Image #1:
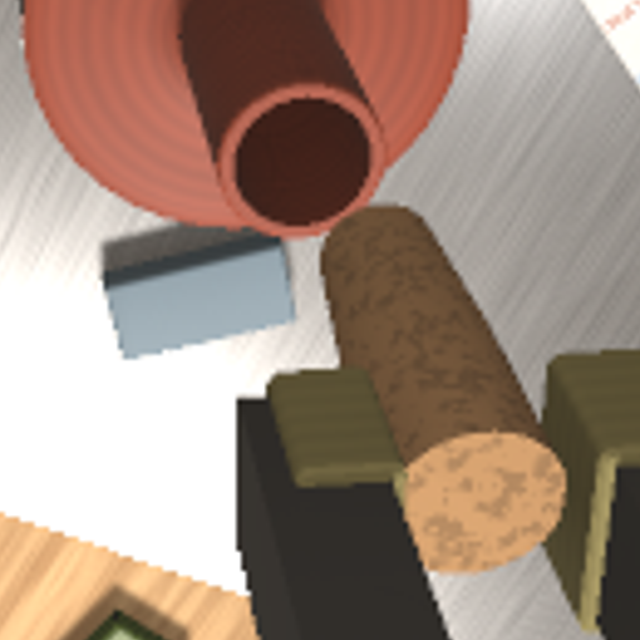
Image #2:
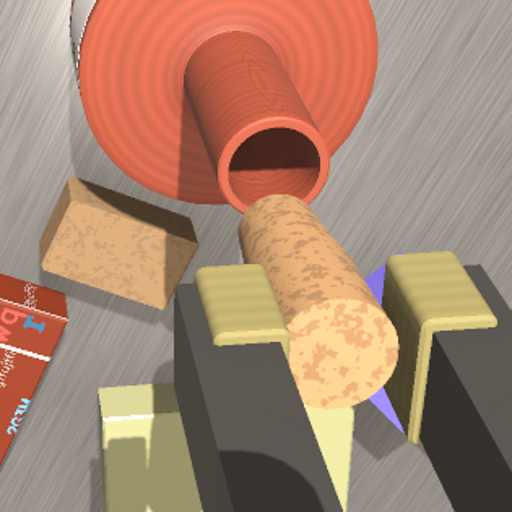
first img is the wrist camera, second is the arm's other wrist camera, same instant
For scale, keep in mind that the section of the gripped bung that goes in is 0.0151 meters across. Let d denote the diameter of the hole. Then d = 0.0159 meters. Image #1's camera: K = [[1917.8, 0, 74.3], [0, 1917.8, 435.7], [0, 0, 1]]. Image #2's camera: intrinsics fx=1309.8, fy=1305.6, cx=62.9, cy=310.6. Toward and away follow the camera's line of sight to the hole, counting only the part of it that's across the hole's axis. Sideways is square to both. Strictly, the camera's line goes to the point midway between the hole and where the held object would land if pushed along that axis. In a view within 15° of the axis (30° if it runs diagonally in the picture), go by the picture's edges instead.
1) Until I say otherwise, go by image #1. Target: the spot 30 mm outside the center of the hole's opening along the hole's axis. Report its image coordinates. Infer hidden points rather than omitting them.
[351, 283]

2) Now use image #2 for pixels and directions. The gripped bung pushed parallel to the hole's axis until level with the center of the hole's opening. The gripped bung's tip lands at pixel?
[250, 168]

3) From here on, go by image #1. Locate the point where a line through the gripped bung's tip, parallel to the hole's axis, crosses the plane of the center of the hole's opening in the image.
[338, 166]

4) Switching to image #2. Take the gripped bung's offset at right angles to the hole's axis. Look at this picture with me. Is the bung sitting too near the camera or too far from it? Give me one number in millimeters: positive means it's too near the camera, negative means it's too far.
+2.2 mm

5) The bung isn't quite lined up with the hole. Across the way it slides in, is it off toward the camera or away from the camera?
toward

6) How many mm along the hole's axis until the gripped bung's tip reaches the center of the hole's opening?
22.6 mm

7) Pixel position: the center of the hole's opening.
[274, 170]

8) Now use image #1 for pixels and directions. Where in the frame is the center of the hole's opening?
[302, 163]

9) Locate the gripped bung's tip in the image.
[376, 254]

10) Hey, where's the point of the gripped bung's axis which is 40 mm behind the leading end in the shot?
[472, 496]

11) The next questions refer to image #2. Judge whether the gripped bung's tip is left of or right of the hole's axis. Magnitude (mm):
left, 3.5 mm

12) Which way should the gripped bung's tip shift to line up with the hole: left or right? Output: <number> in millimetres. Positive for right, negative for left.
3.5

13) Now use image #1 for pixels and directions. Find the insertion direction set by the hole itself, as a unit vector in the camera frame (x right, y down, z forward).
[-0.06, -0.53, 0.85]

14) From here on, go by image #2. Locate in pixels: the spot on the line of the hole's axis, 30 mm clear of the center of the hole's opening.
[313, 256]

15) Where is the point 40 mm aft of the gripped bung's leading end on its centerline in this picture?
[334, 350]

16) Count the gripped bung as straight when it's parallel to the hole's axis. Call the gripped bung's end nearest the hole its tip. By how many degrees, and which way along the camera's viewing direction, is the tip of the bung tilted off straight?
6° away from the camera

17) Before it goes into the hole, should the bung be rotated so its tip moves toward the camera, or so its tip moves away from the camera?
It should be rotated so its tip moves toward the camera.

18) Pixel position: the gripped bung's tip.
[277, 230]

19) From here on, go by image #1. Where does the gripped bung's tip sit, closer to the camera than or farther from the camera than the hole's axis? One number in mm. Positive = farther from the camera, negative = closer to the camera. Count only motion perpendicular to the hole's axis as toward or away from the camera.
2.2

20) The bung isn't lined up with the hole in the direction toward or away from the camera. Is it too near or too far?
Too far
